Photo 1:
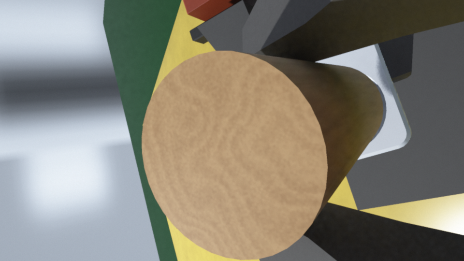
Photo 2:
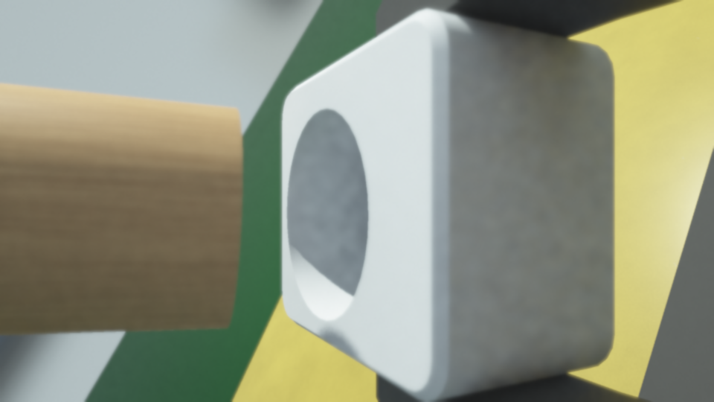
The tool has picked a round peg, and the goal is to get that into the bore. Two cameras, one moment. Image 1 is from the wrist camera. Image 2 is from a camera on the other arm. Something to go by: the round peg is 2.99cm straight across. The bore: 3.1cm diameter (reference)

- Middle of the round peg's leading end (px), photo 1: (335, 110)
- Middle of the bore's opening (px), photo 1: (341, 110)
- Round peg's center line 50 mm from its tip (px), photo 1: (283, 132)
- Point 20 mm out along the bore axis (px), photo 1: (328, 107)
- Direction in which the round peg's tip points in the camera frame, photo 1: [0.48, -0.15, 0.86]
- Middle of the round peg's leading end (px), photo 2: (229, 217)
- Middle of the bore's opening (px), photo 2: (320, 214)
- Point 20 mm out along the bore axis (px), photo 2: (179, 215)
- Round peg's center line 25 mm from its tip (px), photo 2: (20, 209)
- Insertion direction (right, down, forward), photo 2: [0.89, 0.00, 0.45]
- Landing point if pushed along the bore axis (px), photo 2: (318, 216)
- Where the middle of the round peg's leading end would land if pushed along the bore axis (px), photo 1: (342, 112)
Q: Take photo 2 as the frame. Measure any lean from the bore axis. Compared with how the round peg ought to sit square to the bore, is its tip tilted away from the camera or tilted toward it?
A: Toward it
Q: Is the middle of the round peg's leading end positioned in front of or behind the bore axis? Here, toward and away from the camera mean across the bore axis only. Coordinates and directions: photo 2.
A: Behind
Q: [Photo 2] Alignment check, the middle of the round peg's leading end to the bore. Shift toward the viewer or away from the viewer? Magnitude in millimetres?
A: Toward, 0.8 mm
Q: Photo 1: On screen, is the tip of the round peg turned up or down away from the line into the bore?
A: up
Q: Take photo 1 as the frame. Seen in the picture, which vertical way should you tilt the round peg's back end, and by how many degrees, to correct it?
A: Up, 8°
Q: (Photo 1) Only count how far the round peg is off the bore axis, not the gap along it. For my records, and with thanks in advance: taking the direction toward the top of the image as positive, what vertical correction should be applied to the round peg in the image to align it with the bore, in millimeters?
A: +0.6 mm
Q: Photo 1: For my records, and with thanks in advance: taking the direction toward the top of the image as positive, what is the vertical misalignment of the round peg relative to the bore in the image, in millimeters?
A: -0.6 mm
